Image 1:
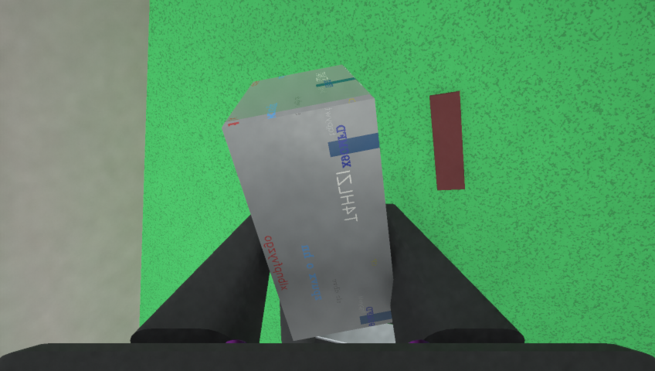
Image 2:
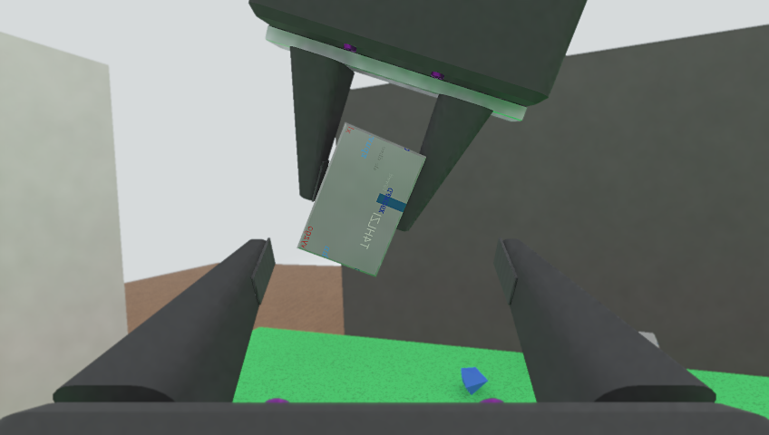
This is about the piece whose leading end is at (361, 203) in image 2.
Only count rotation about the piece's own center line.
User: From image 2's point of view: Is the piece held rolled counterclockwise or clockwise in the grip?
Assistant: clockwise

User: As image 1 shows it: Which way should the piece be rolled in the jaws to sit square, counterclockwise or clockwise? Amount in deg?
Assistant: clockwise, 5°
